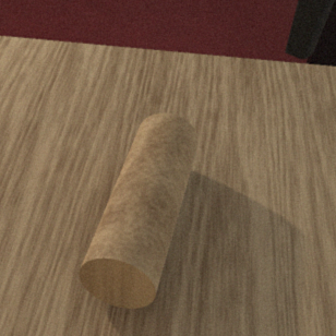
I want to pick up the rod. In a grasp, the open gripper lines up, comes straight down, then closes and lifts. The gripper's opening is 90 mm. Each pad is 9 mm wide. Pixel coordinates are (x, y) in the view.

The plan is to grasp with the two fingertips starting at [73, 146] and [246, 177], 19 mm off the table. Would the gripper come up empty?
No
